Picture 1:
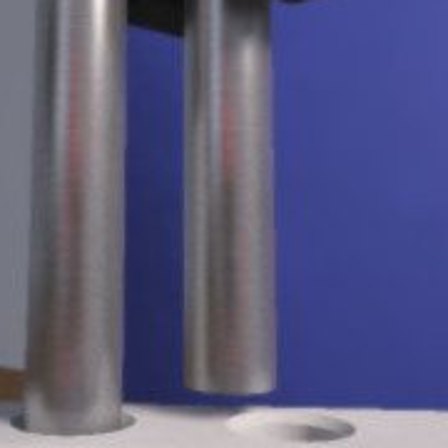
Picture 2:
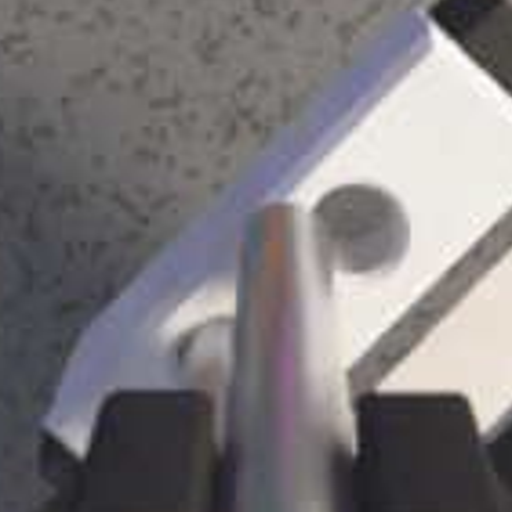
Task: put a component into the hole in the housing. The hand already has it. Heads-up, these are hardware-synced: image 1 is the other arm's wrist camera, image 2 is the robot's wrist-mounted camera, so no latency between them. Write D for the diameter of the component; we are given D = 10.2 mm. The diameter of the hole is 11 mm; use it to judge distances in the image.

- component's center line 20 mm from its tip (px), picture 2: (286, 321)
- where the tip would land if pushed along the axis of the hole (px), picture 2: (286, 236)
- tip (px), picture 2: (286, 245)
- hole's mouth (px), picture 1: (289, 425)
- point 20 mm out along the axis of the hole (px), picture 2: (367, 304)
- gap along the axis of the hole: 2.9 mm
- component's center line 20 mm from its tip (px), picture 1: (228, 204)
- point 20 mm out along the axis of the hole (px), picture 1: (286, 228)
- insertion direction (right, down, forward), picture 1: [-0.01, 0.99, -0.13]
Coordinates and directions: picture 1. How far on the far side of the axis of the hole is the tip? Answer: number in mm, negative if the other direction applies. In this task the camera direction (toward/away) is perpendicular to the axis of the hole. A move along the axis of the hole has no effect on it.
+5.0
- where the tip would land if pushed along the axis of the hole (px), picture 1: (230, 412)
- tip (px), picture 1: (230, 385)
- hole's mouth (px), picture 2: (354, 232)
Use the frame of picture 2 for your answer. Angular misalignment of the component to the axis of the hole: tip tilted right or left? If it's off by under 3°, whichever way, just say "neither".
neither
